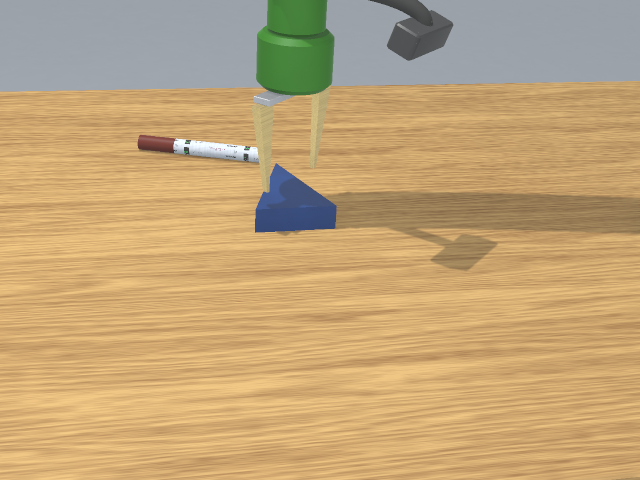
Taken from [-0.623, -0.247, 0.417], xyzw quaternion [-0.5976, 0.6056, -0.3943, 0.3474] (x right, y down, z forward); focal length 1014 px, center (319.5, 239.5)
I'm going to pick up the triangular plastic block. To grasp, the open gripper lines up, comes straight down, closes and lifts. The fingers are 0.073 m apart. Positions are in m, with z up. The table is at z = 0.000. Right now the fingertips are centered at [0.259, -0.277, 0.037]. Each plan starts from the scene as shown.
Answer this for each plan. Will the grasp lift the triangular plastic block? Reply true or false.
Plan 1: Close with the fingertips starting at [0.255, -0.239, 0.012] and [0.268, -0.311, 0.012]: true
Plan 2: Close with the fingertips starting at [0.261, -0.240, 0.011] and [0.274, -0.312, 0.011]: true
